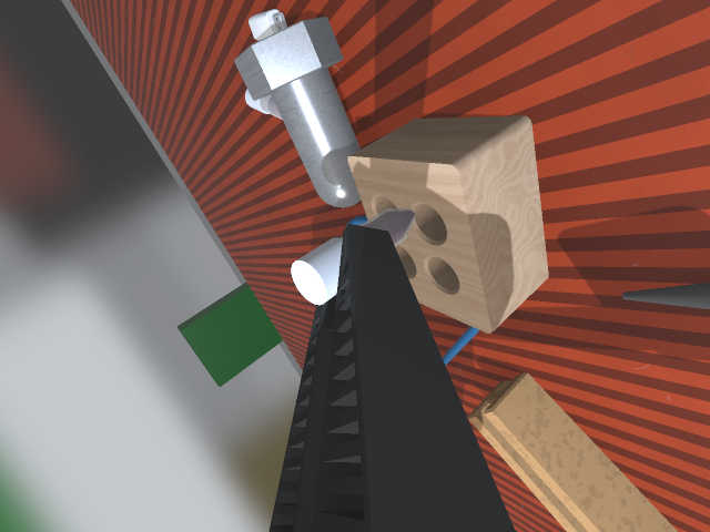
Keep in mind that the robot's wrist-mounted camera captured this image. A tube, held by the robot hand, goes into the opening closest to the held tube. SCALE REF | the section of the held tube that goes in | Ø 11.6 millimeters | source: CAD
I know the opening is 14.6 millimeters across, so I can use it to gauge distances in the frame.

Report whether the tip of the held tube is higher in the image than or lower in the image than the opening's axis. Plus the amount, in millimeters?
6.2 mm higher

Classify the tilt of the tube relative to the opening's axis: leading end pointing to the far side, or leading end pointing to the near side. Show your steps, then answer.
If it were straight, the tube would be seen about 56° from end-on
It's seen about 43° from end-on
Its rear end leans 56 - 43 = 13° to the near side, so its leading end points to the far side
Answer: far side

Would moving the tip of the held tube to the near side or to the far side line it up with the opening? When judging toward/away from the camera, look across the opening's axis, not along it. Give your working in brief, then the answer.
Leading end at (412, 212), opening at (427, 224)
Gap along the axis ≈ 0.5 mm
Pushed straight in, it lands at (413, 212)
Its miss has a component of 4.5 px to the far side
Scale that way ≈ 1.68 px/mm
Offset = 4.5 / 1.68 = 2.7 mm
Answer: near side
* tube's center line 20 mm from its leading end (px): (376, 237)
